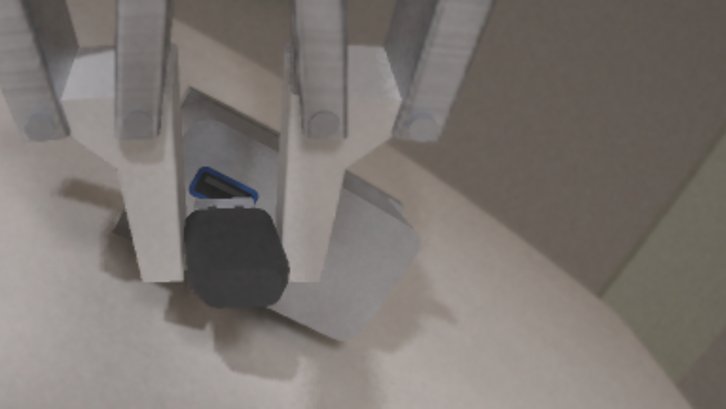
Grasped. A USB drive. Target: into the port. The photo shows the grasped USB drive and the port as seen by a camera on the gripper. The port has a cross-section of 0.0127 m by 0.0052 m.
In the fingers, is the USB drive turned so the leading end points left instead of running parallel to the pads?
yes

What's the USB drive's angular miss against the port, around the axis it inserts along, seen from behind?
30 degrees counterclockwise

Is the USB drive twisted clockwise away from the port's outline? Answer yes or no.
No

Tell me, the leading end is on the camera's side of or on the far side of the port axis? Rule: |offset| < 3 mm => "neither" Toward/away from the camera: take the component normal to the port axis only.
neither

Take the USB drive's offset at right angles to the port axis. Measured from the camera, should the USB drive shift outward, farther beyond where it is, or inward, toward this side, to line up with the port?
Outward

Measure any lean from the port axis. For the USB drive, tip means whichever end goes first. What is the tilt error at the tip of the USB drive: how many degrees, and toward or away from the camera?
2° away from the camera

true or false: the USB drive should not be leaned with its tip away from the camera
true

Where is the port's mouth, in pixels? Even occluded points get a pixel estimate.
(223, 192)

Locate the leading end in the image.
(223, 208)

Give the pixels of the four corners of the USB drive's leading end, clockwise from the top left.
(194, 199), (252, 197), (252, 217), (194, 219)

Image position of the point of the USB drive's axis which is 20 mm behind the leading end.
(231, 243)

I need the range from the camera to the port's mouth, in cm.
17.1 cm

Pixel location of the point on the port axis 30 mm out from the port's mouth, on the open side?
(241, 244)

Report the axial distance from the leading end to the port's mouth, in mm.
11.3

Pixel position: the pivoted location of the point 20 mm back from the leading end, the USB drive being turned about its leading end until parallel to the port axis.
(235, 245)

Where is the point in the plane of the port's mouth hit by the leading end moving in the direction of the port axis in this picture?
(217, 191)
